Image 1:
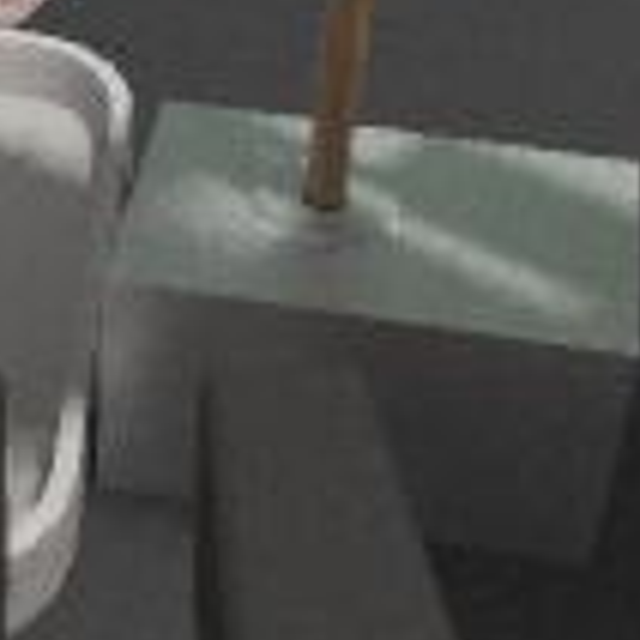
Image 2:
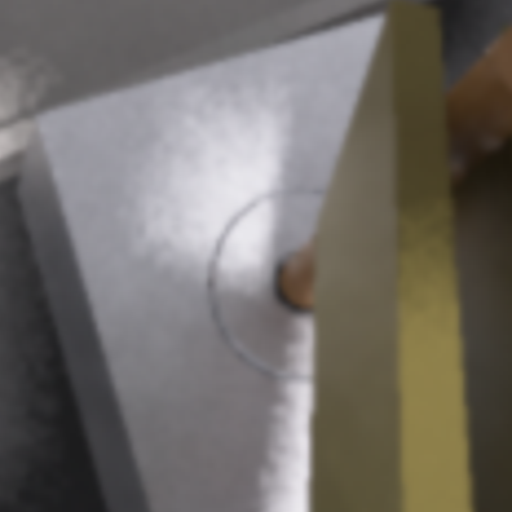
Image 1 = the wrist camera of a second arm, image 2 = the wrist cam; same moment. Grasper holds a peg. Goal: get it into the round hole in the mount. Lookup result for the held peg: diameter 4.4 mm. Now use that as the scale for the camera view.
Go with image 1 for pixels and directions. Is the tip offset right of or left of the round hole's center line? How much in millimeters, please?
0 mm
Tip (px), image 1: [326, 193]
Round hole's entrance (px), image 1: [326, 195]
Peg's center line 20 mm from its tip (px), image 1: [345, 29]
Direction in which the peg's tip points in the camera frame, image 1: [-0.02, 0.78, 0.62]
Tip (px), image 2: [306, 280]
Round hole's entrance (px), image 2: [304, 281]
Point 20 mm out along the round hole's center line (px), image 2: [352, 234]
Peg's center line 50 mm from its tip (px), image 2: [452, 139]
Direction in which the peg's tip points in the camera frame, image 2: [-0.20, 0.42, 0.89]
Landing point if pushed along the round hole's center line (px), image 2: [305, 280]
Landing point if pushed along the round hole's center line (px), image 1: [326, 194]
